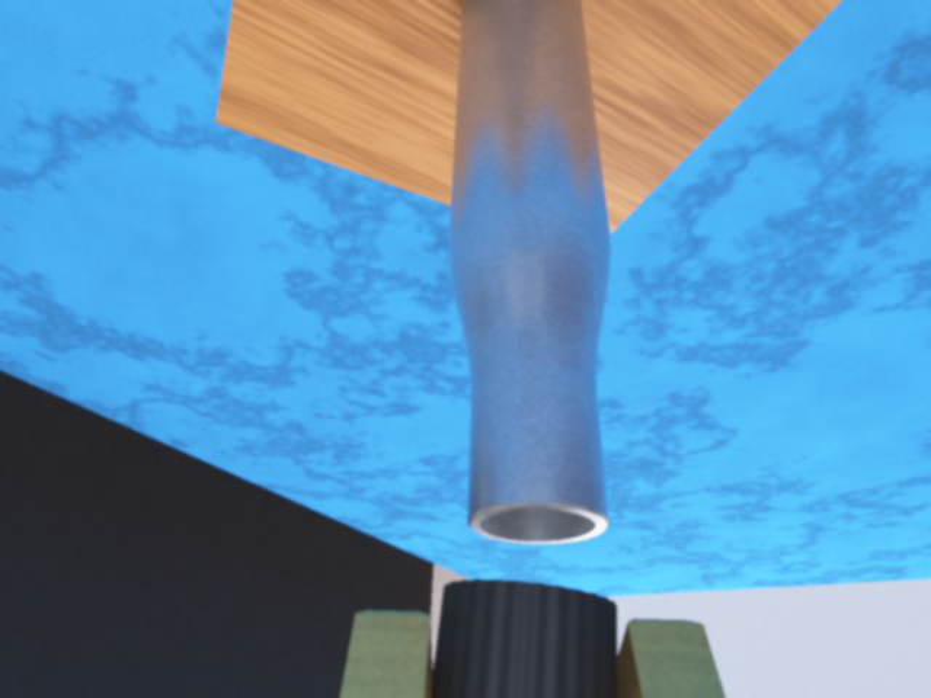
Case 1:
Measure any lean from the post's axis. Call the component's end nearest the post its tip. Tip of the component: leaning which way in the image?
Right

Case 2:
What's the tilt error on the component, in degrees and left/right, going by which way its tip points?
5° right

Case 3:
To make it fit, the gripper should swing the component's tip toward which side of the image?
Left

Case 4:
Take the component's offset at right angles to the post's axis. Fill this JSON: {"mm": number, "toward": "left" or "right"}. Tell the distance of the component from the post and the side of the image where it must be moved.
{"mm": 1.3, "toward": "right"}

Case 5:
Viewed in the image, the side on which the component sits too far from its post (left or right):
Left

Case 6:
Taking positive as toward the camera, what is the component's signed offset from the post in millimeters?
-7.7 mm
